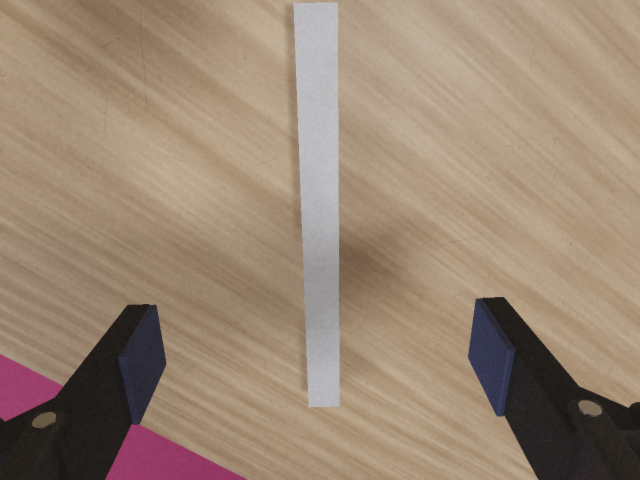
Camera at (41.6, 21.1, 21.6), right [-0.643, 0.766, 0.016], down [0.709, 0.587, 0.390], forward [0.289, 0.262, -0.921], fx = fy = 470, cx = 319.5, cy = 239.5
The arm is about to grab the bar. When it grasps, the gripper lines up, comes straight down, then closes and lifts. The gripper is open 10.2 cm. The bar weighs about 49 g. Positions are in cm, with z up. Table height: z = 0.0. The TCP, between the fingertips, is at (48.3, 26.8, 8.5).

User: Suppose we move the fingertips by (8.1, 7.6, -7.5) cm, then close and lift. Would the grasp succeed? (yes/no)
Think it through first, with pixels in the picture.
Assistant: Open fingertips: (237, 421) and (416, 417)
Their height above the table: 1.0 cm
Way in: clear.
Between the pads: nothing. They close 0.4 cm to the side of it.
Answer: no

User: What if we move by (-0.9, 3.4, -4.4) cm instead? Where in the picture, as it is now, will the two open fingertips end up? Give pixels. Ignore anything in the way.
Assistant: (270, 304) and (507, 299)

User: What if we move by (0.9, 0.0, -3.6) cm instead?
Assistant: (175, 298) and (426, 293)

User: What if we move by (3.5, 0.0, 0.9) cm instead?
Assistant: (98, 417) and (403, 410)

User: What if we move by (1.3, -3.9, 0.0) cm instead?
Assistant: (32, 294) and (356, 288)

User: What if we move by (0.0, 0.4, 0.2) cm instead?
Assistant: (170, 344) and (481, 338)

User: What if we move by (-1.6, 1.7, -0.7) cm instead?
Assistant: (236, 318) and (533, 312)

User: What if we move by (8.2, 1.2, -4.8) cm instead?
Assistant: (120, 401) and (333, 397)

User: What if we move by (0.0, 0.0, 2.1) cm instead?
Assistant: (140, 376) and (493, 369)
